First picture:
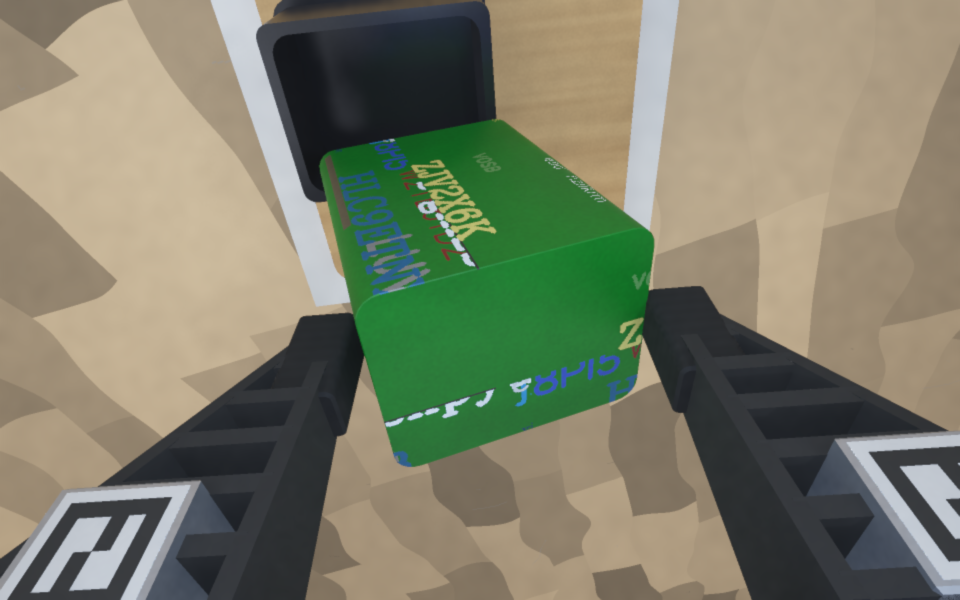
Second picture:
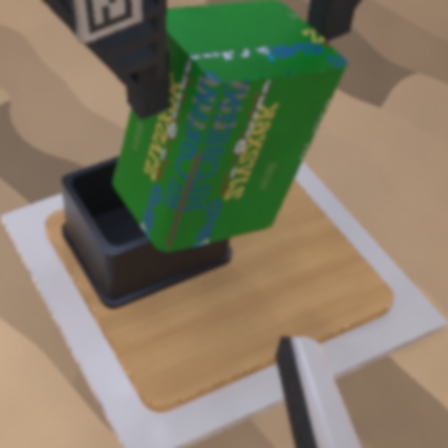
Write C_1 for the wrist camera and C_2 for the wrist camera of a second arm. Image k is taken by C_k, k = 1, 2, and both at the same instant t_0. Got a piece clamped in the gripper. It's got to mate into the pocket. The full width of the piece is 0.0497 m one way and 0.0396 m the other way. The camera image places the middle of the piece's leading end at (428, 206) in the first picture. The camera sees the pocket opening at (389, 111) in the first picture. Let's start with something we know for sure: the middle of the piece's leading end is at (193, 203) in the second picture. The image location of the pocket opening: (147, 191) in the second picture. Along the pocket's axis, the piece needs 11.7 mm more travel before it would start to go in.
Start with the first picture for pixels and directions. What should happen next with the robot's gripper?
Swing the piece's rear end 13° left and 3° to the far side, pivoting on its leading end. Move the piece 10.6 mm left and 21.2 mm to the near side. Then guide it straight in.
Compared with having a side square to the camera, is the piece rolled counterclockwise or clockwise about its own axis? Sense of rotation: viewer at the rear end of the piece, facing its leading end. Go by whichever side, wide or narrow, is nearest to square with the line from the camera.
clockwise
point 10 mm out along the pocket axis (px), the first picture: (387, 123)
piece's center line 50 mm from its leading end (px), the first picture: (490, 308)
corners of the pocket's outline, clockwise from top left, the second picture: (67, 179), (179, 138), (230, 203), (111, 249)
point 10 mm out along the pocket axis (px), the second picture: (147, 172)
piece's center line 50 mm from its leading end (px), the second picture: (235, 82)
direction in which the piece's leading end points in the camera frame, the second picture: [-0.16, 0.63, 0.76]
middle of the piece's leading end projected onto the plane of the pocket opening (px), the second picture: (190, 224)
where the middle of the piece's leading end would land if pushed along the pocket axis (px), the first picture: (427, 188)
